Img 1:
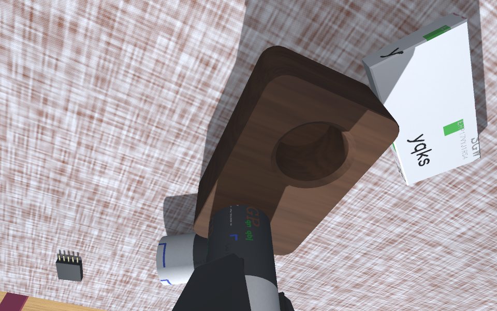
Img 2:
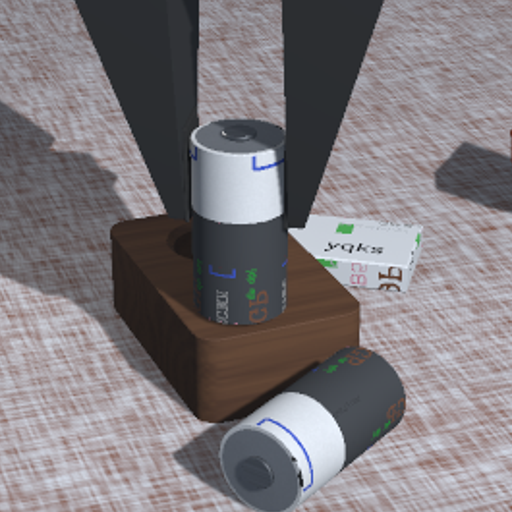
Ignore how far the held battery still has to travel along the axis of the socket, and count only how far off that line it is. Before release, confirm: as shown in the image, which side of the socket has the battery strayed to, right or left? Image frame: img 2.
Right

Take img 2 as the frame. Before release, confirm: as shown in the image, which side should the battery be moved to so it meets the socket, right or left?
Left

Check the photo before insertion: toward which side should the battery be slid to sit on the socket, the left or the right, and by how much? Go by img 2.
The left, 6.6 mm

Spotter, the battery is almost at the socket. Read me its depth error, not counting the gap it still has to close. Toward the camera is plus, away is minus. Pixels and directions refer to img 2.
+43.7 mm

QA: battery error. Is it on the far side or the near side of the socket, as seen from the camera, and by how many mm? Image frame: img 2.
Near side, 43.7 mm
